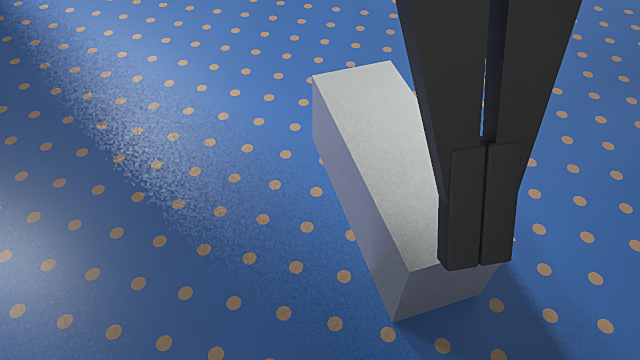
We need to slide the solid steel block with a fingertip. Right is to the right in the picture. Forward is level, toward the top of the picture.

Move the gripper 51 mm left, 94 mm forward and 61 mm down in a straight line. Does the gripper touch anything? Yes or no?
Yes
